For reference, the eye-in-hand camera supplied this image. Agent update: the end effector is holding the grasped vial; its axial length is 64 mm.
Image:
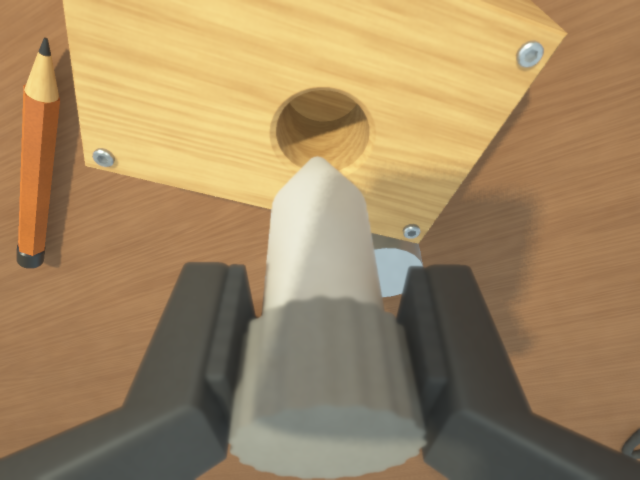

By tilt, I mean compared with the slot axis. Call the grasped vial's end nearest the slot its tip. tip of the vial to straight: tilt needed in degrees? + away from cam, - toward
-2°
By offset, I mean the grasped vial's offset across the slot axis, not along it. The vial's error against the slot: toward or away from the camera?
Away
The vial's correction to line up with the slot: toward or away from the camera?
Toward
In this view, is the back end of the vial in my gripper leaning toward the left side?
No
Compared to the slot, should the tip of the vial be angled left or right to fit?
Right.
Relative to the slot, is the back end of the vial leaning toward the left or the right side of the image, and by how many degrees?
Toward the right side, 2 degrees
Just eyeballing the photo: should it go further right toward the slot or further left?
It should go further right.
